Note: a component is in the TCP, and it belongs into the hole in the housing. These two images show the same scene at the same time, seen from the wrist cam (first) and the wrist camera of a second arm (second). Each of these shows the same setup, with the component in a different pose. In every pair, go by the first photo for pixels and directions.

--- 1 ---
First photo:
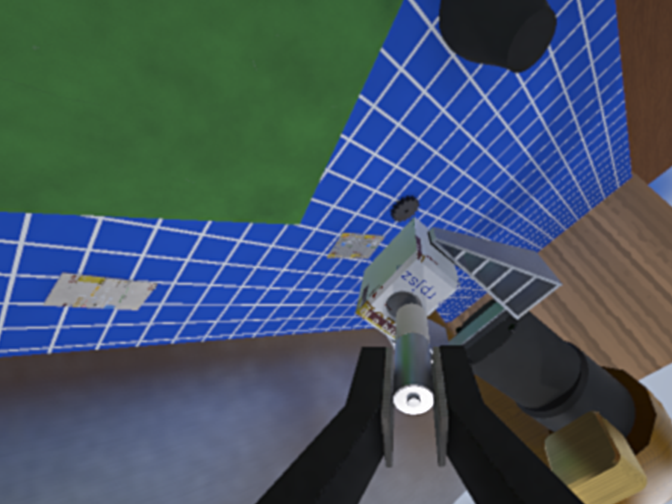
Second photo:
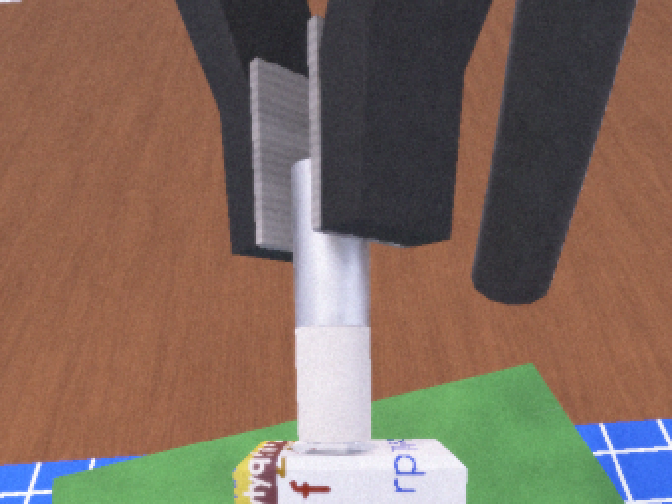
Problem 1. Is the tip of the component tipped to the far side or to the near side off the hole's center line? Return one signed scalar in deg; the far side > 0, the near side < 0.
0
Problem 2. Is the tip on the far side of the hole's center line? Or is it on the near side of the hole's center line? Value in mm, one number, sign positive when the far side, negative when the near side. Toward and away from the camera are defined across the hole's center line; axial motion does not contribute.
3
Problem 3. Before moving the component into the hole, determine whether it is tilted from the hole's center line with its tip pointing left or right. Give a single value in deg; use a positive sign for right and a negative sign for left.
0
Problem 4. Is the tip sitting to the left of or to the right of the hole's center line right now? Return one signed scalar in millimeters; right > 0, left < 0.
4

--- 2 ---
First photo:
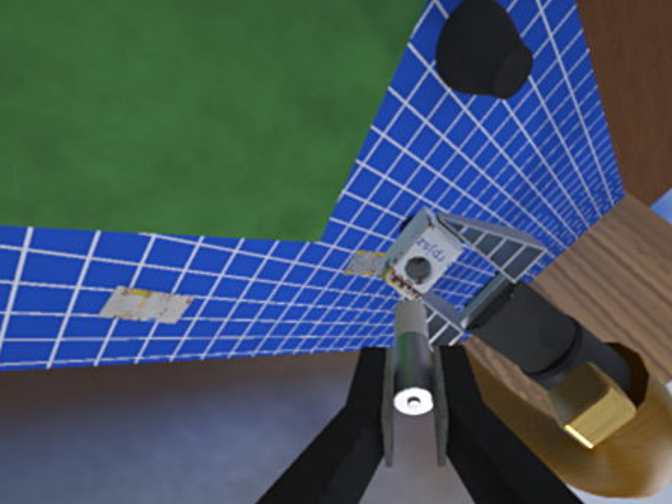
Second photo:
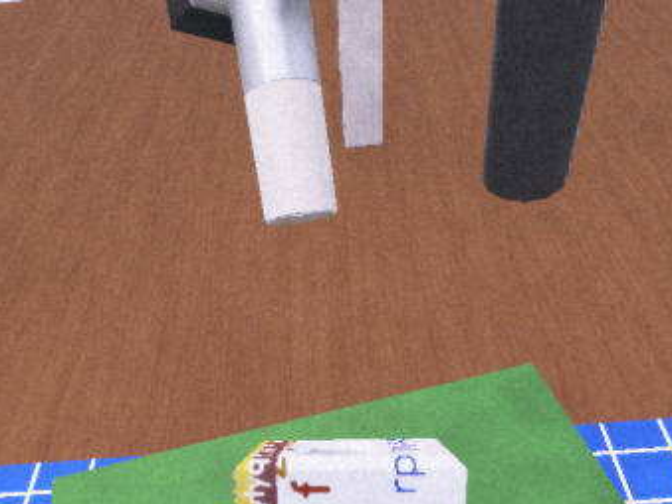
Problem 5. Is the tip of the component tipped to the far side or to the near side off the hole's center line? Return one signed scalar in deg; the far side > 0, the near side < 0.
-10
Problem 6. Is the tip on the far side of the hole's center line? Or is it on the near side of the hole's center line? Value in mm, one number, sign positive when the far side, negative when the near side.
3
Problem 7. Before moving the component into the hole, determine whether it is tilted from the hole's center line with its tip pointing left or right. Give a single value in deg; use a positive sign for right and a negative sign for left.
0
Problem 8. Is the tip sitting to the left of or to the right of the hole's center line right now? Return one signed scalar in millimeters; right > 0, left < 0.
-5

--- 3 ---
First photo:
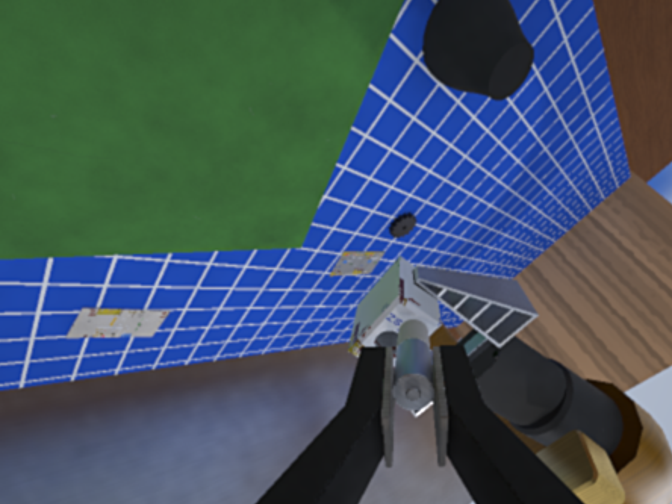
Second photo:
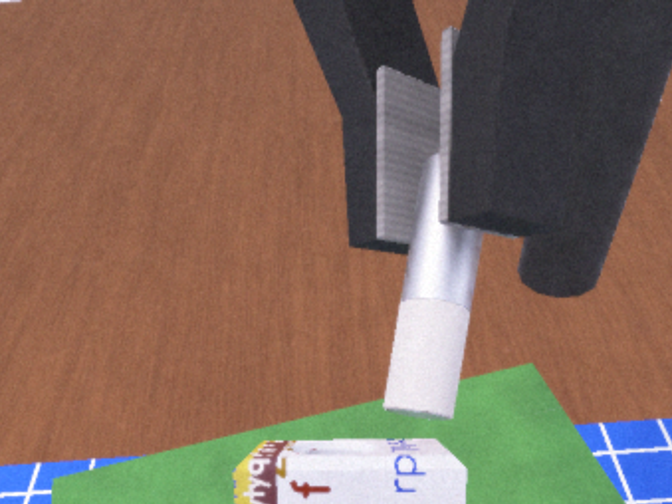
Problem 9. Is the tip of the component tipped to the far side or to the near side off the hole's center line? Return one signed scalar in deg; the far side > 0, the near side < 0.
14
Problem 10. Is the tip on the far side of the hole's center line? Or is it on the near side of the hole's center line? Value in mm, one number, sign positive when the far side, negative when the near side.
-13
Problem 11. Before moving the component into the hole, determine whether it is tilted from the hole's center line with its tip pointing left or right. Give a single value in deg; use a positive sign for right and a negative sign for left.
2
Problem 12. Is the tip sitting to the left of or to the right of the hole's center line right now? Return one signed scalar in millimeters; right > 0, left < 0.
12

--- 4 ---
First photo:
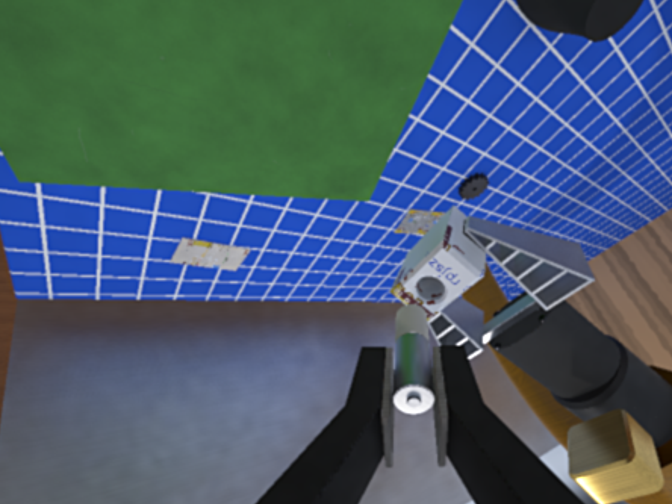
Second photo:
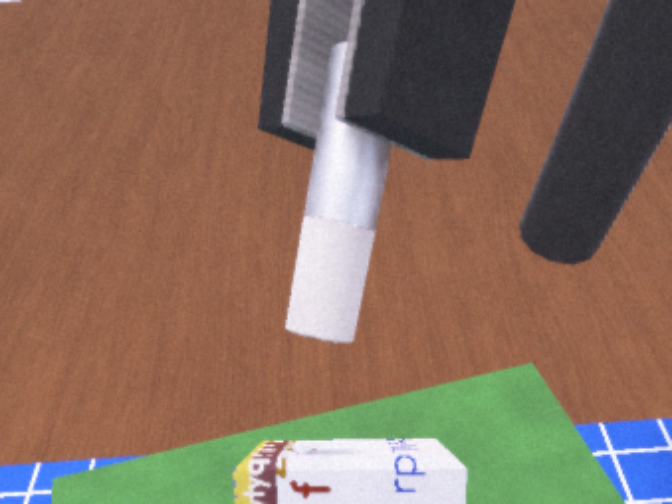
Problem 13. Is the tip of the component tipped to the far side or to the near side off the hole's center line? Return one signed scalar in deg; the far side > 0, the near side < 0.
8
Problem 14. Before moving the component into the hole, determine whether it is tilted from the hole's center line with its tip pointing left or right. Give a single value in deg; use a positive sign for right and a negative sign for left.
-12
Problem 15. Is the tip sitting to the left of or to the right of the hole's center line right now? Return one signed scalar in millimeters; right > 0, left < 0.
-5
